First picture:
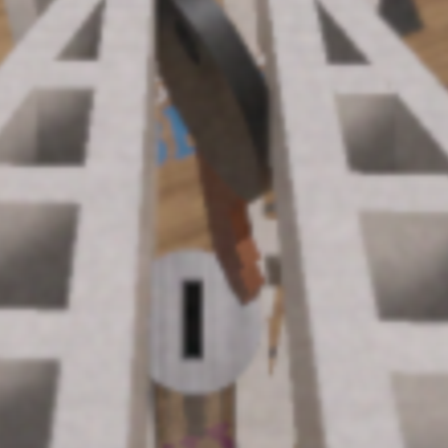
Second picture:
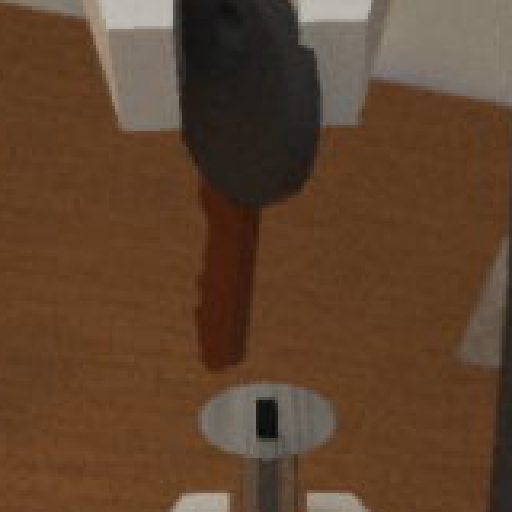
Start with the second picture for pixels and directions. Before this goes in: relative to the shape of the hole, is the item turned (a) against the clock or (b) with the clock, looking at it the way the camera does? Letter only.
a
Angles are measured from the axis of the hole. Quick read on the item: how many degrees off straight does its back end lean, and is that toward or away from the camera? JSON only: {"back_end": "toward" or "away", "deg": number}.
{"back_end": "toward", "deg": 11}
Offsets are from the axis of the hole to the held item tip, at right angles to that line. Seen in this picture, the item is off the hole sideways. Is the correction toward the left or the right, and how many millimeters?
Toward the right, 4.9 mm
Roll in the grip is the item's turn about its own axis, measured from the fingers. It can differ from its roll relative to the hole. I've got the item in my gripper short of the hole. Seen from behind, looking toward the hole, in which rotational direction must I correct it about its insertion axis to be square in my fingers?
Clockwise
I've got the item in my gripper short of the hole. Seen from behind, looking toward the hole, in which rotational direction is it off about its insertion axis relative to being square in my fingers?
Counter-clockwise
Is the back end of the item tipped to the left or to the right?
right
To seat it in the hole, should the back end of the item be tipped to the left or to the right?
left
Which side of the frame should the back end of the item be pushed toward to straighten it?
Left
